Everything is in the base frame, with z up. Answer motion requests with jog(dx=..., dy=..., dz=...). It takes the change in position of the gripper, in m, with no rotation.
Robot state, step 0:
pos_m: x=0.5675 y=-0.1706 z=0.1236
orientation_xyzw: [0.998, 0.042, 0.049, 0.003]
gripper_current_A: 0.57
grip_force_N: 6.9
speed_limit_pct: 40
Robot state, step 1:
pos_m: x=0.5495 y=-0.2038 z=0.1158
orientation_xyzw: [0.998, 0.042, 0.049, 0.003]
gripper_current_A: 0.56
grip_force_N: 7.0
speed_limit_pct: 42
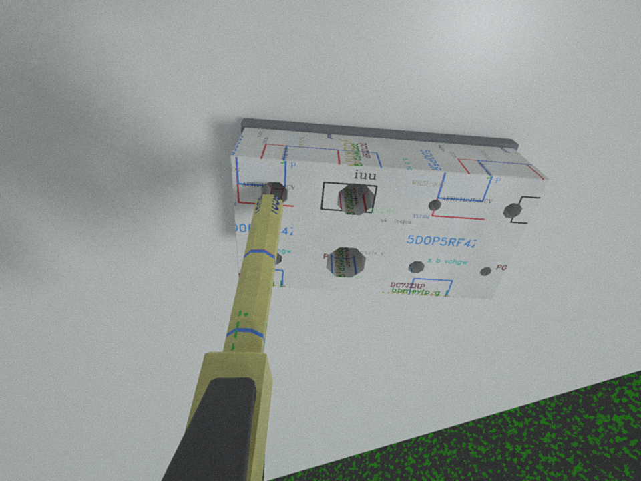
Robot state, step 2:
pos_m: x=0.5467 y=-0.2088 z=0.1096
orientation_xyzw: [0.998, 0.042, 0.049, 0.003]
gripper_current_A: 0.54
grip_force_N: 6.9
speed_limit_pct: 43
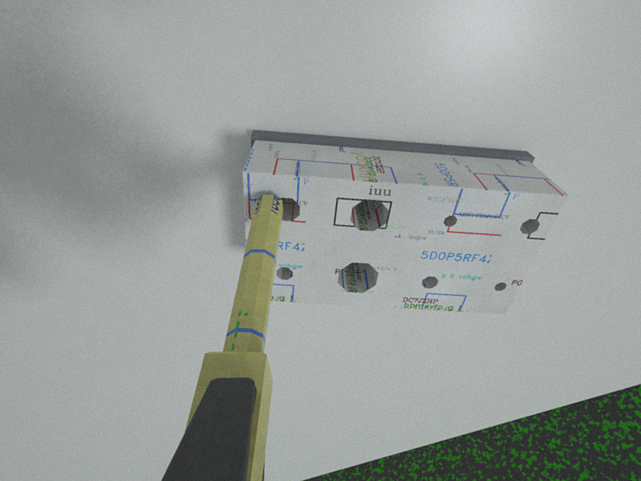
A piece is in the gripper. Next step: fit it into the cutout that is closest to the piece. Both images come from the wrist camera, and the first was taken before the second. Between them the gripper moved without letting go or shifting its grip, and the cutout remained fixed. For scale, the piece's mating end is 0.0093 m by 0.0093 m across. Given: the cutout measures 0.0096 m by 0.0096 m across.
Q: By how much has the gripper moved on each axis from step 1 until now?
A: x=-0.0028 y=-0.0050 z=-0.0062
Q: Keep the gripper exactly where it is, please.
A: jog(dx=0.0000, dy=0.0000, dz=0.0000)
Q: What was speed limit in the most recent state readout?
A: 43%
